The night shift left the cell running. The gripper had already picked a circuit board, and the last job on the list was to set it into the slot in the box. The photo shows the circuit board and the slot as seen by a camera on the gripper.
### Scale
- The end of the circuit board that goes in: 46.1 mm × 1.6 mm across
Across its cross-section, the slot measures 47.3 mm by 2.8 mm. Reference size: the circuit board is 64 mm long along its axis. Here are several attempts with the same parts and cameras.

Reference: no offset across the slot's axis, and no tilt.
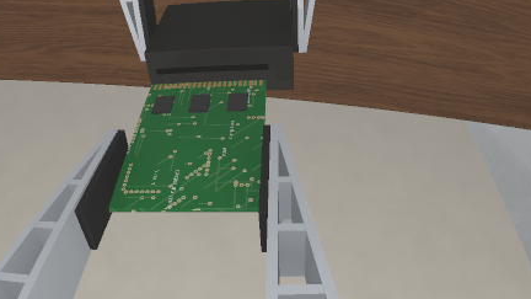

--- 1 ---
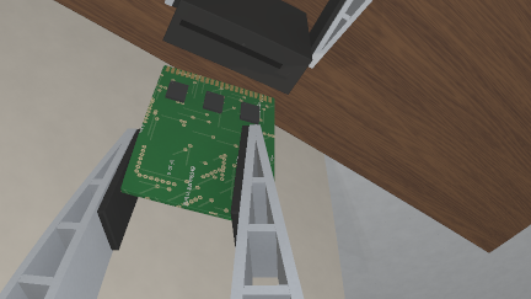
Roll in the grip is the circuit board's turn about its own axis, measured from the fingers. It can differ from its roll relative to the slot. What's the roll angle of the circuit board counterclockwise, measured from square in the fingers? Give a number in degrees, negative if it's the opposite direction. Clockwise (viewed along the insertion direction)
-23.0
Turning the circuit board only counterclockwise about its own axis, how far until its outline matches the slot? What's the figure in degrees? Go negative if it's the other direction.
-7.2
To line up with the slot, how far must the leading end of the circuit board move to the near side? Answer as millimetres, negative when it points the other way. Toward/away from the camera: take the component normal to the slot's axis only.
7.2
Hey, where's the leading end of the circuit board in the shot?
(219, 82)
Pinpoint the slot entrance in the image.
(231, 44)
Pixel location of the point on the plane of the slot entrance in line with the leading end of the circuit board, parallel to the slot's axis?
(224, 57)

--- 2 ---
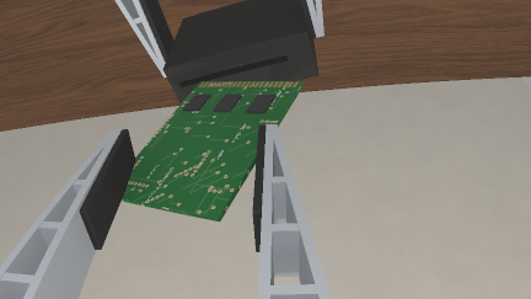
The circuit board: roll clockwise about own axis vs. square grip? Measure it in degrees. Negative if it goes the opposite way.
-14.6
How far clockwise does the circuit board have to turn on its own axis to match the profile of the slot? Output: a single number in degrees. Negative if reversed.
0.1
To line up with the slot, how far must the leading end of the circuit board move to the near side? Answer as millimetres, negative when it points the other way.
-3.6
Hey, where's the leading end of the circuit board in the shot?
(248, 82)
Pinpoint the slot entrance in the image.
(231, 71)
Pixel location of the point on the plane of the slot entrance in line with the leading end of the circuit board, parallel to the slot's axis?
(250, 66)
